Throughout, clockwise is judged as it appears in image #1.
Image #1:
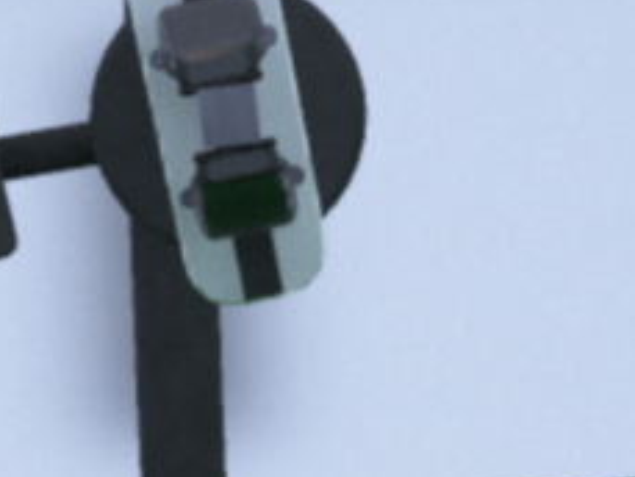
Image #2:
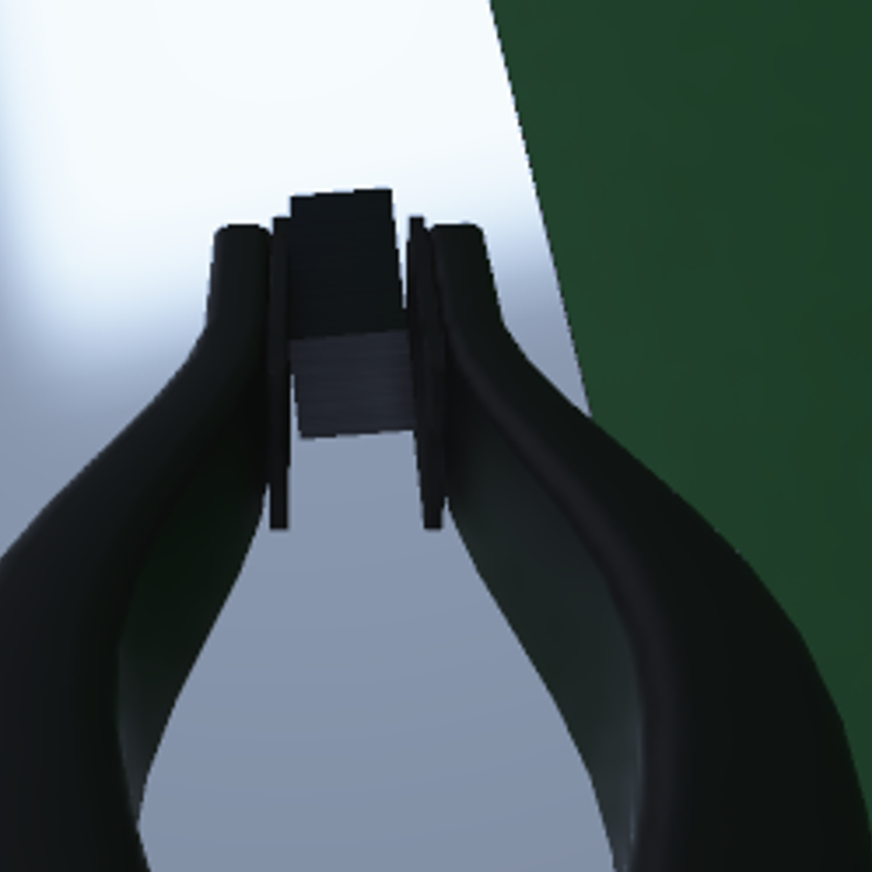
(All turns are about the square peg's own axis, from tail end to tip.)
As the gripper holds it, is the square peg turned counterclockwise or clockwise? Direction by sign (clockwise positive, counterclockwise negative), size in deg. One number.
5
